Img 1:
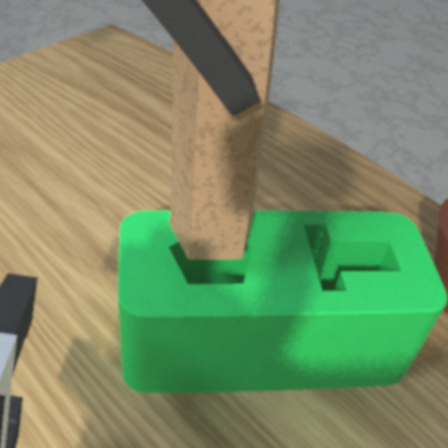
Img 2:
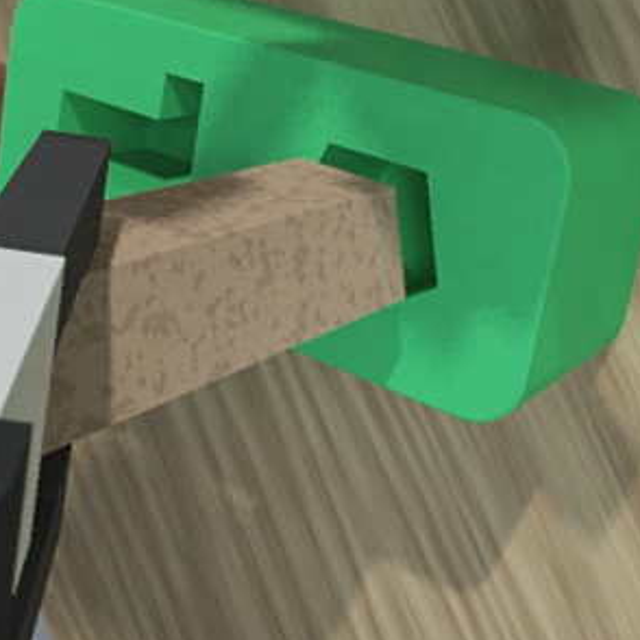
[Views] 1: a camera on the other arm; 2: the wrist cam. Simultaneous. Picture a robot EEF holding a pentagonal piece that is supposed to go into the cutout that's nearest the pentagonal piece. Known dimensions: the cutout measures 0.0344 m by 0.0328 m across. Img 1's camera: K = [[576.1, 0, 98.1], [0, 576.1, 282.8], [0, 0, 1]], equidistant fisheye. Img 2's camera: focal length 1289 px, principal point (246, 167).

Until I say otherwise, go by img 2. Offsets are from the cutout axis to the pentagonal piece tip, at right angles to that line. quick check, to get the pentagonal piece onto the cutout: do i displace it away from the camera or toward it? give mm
away from the camera, 1 mm

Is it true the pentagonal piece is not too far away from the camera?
Yes
